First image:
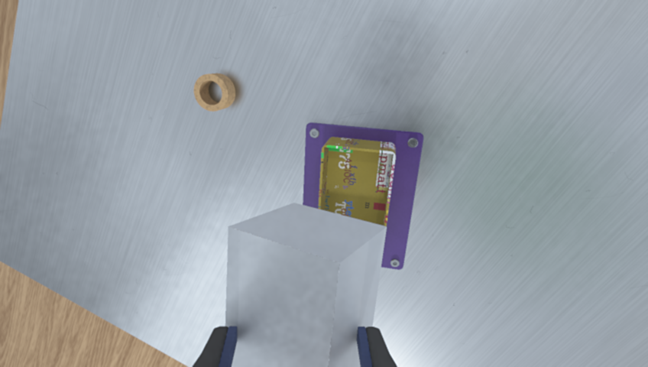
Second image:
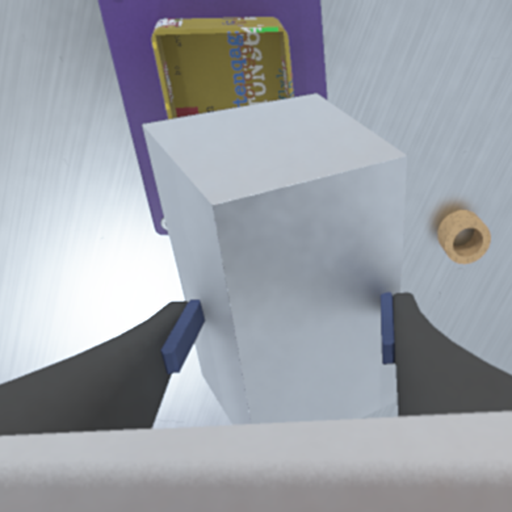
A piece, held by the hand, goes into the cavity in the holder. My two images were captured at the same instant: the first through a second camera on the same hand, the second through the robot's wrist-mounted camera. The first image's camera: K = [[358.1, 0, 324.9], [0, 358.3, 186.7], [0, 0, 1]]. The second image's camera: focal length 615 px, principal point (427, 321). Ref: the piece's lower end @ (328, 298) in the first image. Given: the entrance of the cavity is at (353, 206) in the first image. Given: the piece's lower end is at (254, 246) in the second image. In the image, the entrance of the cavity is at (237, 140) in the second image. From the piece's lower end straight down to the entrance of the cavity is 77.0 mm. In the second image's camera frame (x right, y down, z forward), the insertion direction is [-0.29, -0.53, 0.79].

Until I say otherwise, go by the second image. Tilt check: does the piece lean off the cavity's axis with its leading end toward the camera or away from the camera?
Toward
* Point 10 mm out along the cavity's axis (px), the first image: (350, 214)
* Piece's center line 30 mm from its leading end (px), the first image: (273, 347)
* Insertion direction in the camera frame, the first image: [0.17, -0.34, 0.93]
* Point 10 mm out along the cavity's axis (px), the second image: (238, 150)
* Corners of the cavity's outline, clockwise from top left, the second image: (155, 34), (283, 31), (303, 225), (197, 236)
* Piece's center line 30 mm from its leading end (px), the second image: (323, 324)
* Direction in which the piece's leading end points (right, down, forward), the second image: [-0.59, -0.55, 0.59]
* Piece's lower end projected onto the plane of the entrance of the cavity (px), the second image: (237, 137)
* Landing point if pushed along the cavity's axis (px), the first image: (352, 208)

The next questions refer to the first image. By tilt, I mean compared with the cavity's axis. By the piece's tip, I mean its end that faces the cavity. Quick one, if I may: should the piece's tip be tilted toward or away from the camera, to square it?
Toward
